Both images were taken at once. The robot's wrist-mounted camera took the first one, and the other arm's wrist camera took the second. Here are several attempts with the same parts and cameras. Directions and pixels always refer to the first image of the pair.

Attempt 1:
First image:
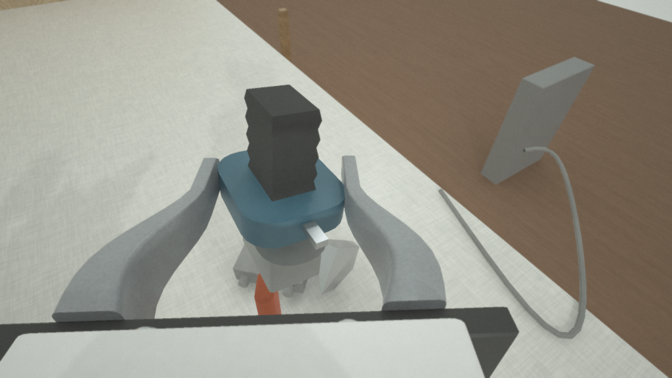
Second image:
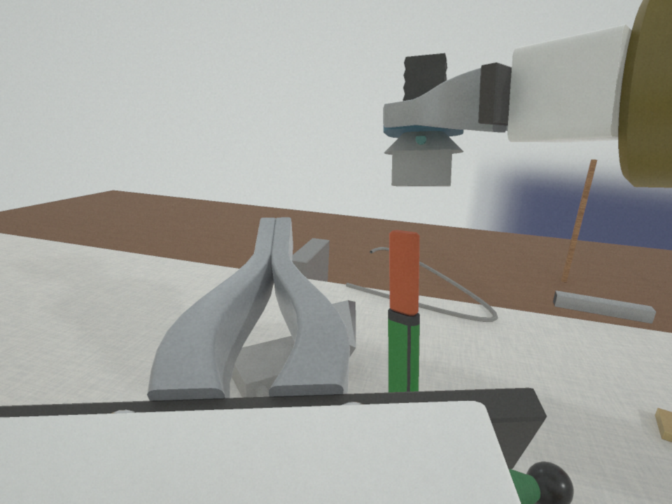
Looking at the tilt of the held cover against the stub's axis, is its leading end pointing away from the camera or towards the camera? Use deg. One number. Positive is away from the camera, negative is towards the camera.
-1

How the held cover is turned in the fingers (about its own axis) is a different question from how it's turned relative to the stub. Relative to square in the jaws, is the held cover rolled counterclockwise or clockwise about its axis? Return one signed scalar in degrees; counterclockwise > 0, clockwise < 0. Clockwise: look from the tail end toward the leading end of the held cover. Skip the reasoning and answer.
28

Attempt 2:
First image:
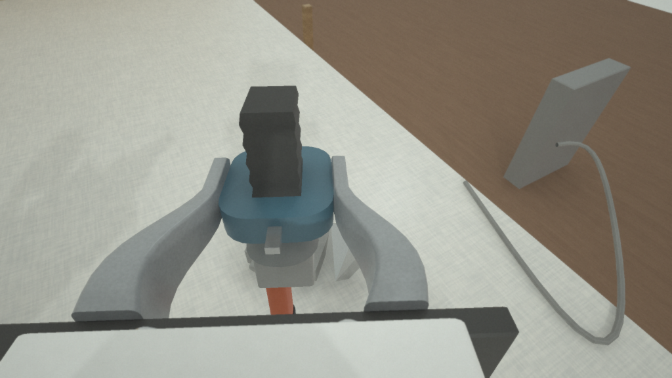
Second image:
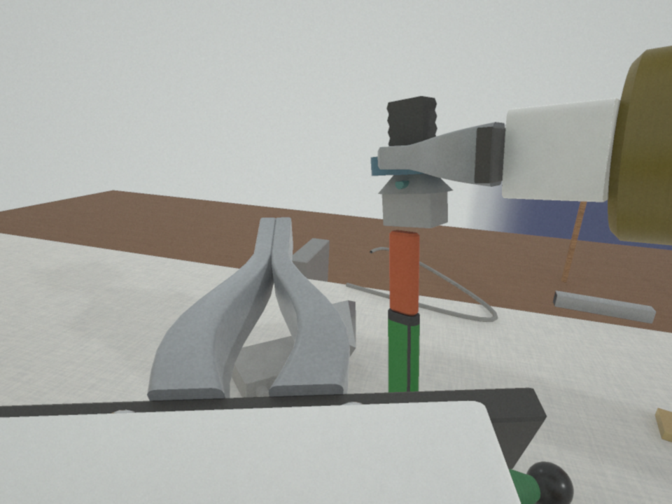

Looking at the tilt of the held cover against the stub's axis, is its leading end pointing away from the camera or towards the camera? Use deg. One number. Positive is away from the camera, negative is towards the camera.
-3

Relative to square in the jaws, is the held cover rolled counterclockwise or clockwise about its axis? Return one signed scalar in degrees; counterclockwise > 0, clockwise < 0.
0

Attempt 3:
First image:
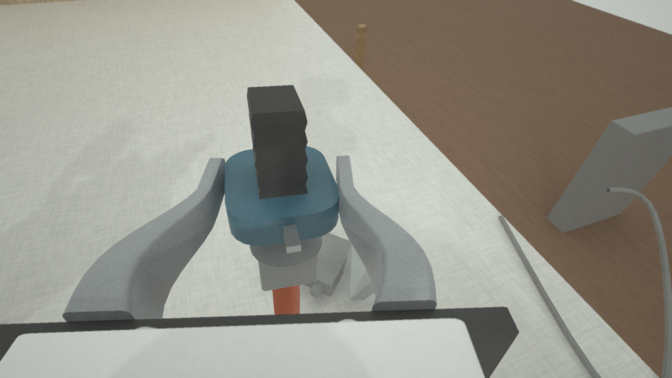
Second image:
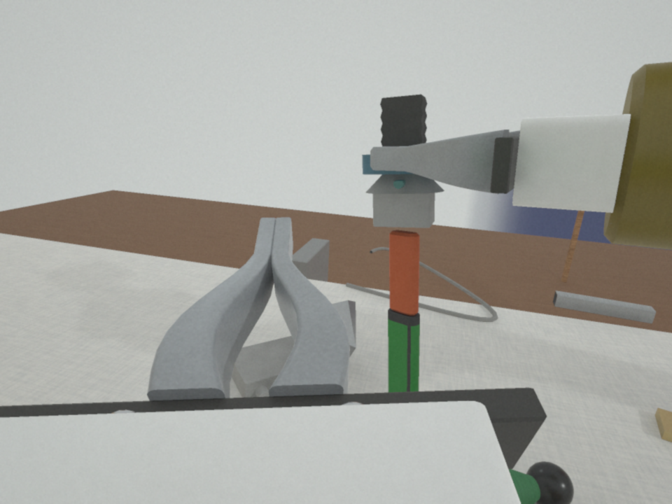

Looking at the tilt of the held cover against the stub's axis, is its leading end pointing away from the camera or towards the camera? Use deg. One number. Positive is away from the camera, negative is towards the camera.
0

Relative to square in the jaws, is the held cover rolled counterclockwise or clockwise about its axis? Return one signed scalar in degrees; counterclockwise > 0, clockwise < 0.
12

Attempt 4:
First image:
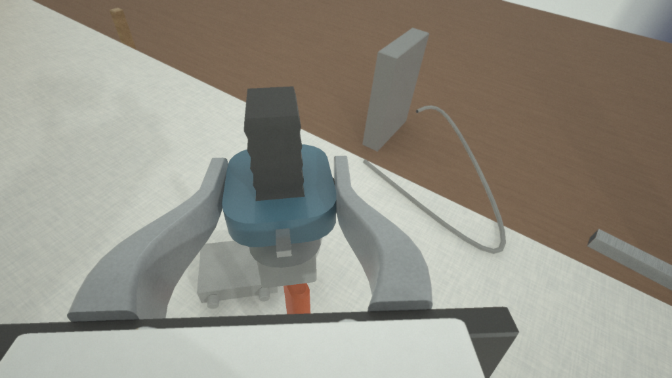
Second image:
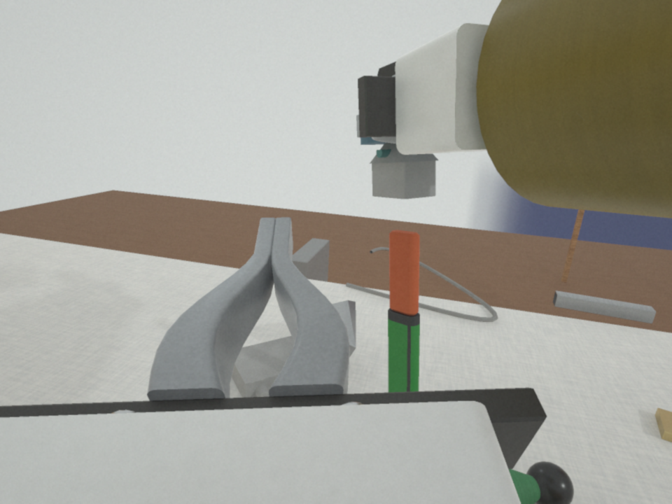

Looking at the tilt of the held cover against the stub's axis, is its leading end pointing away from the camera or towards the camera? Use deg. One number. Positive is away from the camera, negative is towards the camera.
-1

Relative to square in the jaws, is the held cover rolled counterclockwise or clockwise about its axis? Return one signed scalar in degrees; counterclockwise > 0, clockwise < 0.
6

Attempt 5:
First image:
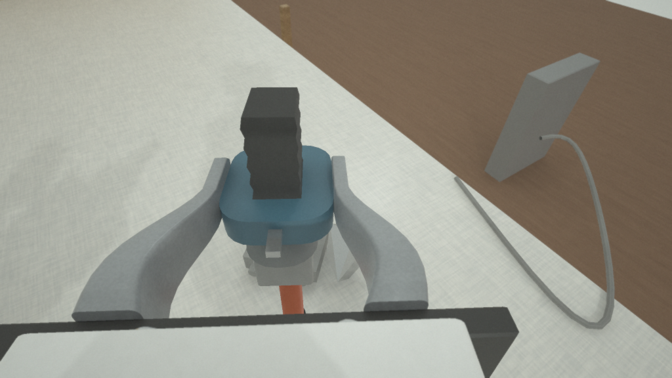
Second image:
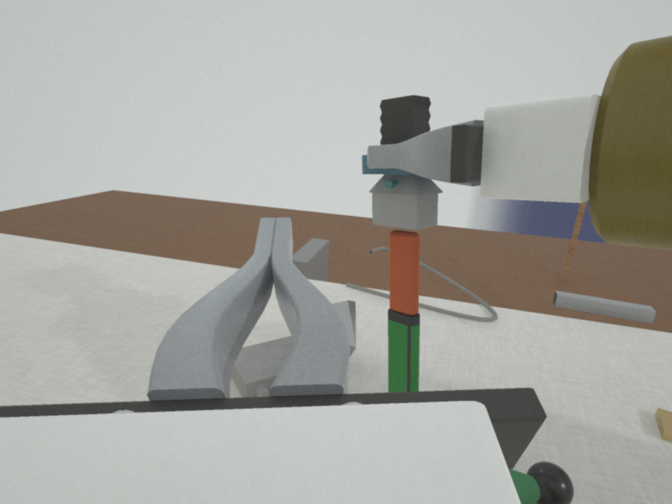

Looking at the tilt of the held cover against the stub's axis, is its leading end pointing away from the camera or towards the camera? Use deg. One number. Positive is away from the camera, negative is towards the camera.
0

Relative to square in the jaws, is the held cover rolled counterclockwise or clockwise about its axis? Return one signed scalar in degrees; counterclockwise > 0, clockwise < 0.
0

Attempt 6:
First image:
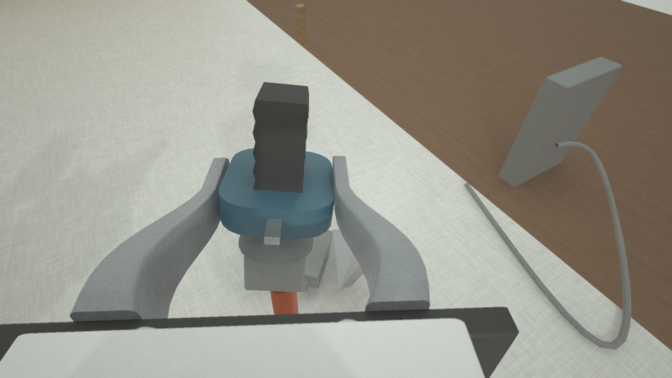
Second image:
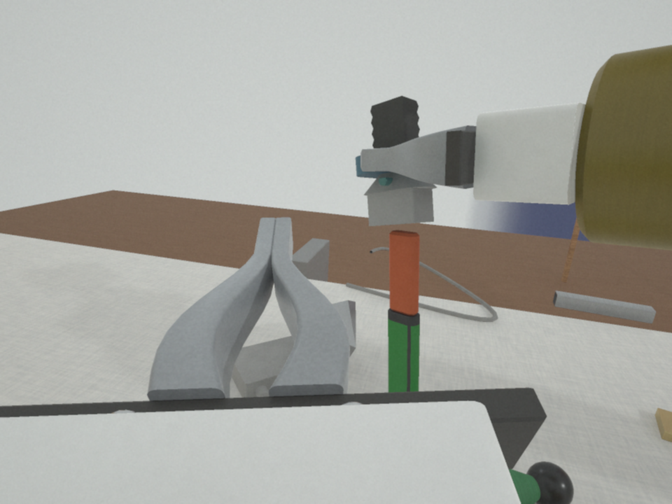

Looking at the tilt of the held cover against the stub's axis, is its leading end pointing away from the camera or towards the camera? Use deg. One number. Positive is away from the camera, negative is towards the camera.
-7

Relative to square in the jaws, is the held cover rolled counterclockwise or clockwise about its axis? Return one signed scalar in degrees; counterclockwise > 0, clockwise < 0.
0
